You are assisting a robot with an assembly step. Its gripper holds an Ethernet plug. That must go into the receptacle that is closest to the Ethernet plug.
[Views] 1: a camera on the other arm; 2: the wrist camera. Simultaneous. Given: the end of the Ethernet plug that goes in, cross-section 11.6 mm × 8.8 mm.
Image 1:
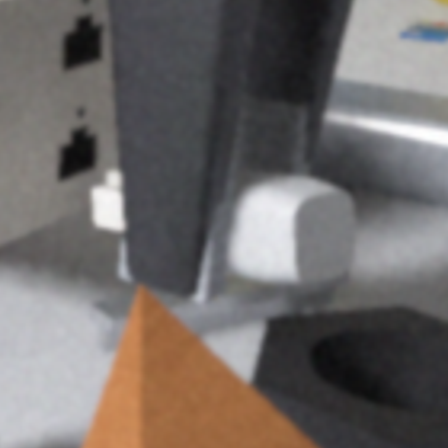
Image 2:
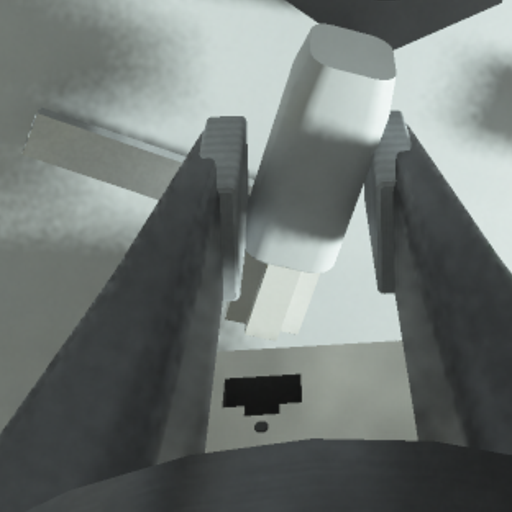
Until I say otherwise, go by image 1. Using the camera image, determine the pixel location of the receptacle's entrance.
(78, 157)
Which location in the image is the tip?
(119, 200)
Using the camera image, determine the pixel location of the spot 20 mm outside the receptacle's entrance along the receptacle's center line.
(173, 181)
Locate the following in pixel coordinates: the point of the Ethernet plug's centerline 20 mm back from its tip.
(195, 213)
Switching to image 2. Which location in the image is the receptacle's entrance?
(262, 390)
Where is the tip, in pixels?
(262, 312)
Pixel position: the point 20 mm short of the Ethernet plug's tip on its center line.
(297, 210)
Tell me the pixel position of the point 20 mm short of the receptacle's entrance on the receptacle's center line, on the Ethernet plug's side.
(259, 269)
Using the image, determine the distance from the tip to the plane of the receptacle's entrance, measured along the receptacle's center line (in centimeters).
0.93
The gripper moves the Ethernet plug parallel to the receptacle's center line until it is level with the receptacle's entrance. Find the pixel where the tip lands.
(263, 366)
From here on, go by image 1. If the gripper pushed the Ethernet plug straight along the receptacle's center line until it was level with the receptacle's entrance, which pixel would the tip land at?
(76, 188)
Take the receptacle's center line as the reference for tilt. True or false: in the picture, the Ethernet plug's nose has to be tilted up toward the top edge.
True
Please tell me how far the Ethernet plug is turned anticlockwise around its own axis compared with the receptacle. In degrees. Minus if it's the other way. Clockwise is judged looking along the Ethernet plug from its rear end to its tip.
-0.9
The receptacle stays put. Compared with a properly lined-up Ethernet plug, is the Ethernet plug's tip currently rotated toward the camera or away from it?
The tip is rotated 20.0° away from the camera.
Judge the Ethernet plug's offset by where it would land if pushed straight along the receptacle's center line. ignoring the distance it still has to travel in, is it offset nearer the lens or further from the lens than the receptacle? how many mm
further from the lens, 2.2 mm
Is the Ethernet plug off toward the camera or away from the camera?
away from the camera
